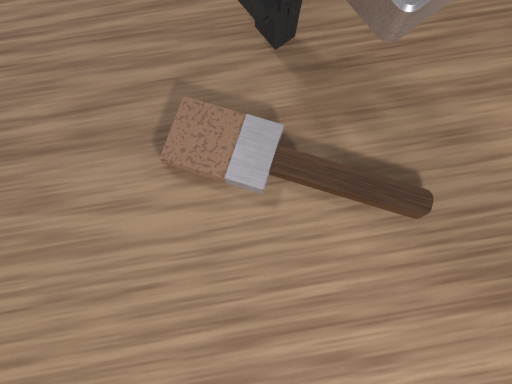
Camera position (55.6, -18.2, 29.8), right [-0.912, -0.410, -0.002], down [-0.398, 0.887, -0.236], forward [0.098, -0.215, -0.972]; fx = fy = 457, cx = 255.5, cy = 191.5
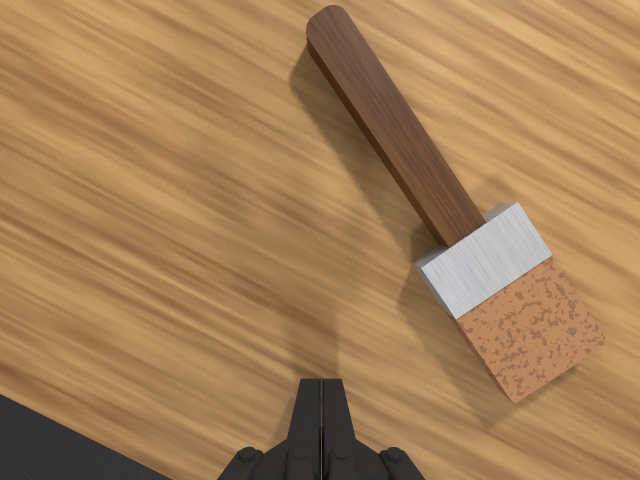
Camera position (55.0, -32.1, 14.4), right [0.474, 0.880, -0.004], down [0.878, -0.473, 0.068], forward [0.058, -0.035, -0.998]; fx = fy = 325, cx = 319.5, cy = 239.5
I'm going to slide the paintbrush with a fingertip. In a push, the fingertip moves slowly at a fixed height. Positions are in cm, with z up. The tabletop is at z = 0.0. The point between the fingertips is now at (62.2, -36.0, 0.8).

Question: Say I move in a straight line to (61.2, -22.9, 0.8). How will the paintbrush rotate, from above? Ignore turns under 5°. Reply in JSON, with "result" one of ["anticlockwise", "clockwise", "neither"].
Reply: {"result": "anticlockwise"}

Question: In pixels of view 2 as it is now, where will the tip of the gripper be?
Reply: (583, 244)

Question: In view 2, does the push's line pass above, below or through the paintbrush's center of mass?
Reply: Below it

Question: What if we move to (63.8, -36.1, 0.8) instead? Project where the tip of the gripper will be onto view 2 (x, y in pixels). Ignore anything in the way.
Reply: (336, 437)

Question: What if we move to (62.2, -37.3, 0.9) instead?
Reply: (293, 420)

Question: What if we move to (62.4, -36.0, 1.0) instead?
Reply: (323, 412)
